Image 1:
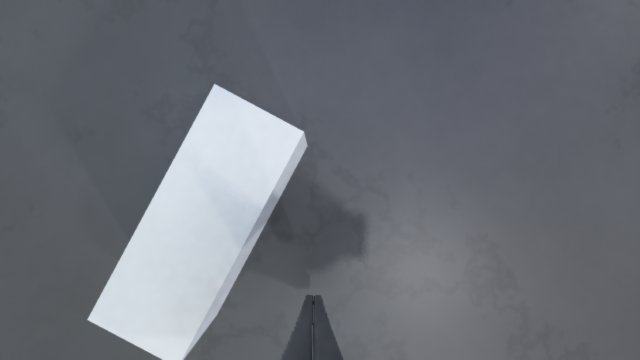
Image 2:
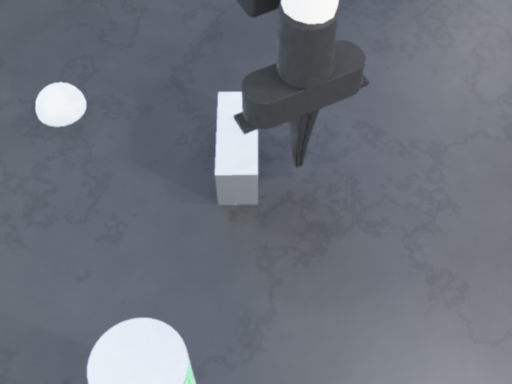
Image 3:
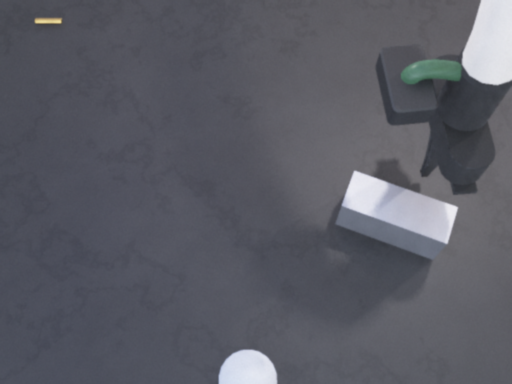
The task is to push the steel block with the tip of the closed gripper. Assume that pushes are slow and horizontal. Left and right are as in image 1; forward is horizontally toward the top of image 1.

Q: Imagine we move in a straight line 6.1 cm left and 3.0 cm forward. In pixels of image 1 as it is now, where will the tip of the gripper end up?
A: (187, 239)

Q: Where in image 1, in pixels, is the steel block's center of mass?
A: (216, 218)

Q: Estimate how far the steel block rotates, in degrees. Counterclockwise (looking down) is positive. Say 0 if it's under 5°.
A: -33

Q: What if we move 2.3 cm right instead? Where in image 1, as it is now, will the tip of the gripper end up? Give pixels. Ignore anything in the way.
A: (359, 301)
